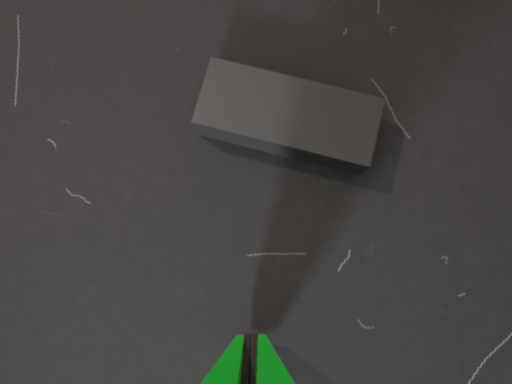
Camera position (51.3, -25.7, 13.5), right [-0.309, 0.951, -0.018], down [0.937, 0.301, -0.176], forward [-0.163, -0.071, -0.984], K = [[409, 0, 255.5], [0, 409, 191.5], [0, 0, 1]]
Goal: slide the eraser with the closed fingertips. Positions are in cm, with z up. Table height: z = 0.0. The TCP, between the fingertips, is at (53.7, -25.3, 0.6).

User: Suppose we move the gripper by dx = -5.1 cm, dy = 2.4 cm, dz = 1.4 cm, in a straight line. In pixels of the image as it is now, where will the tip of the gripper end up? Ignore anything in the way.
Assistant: (387, 205)

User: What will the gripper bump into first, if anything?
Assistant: Nothing
